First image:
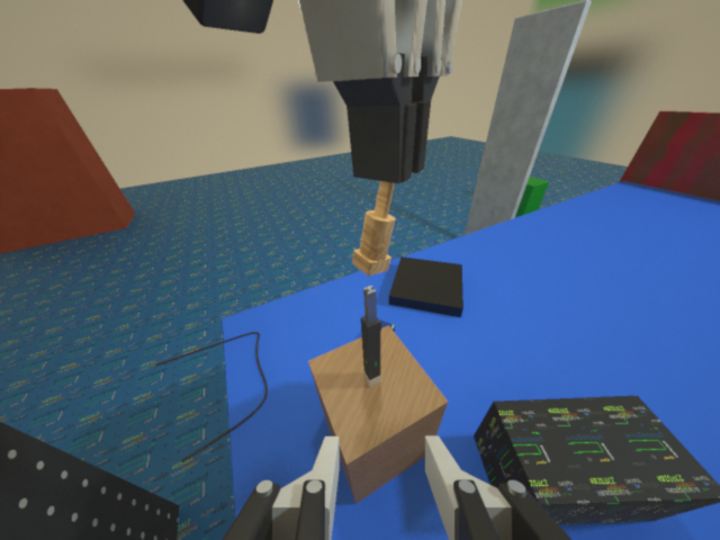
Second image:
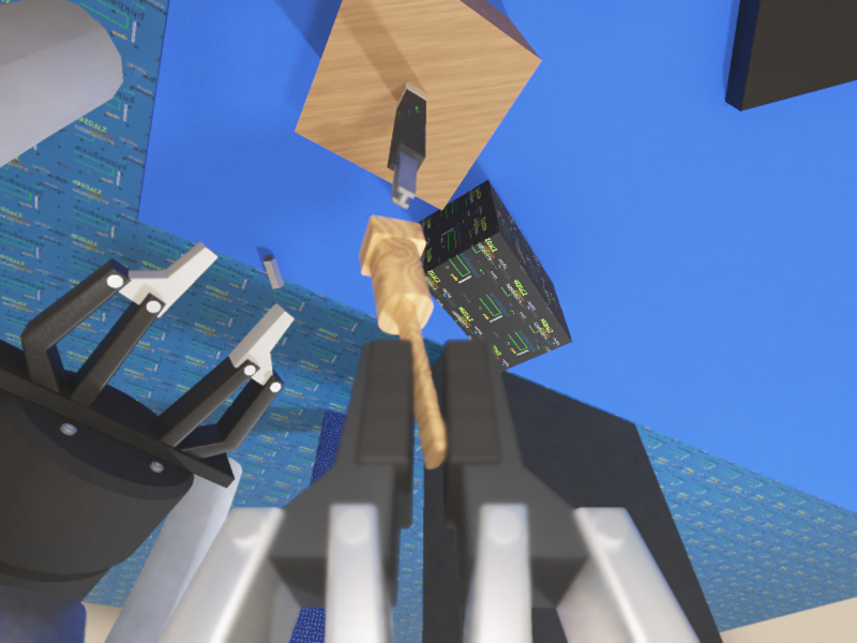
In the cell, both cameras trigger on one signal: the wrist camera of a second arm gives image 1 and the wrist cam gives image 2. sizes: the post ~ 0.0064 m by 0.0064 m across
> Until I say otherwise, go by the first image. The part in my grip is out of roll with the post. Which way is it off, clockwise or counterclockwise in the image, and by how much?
Counterclockwise, by 11°.

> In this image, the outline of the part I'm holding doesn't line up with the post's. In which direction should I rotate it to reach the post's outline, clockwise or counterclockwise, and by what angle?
Clockwise, 11°.

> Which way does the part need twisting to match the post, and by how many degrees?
Clockwise, 11°

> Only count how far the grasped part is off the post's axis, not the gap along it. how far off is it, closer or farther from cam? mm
closer, 4.3 mm

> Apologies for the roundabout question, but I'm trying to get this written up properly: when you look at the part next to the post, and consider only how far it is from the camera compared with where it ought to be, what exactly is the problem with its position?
It's too close to the camera

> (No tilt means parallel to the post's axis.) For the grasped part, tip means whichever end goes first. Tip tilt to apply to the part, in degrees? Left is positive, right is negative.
-11°

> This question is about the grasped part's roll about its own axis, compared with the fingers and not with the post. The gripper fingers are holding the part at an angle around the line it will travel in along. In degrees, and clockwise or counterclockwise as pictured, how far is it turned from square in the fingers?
20 degrees, clockwise

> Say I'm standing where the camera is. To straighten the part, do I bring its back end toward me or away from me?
Toward

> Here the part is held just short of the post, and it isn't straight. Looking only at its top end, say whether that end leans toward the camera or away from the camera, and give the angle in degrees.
Away from the camera, 6°

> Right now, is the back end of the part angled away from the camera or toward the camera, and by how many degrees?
Away from the camera, 6 degrees
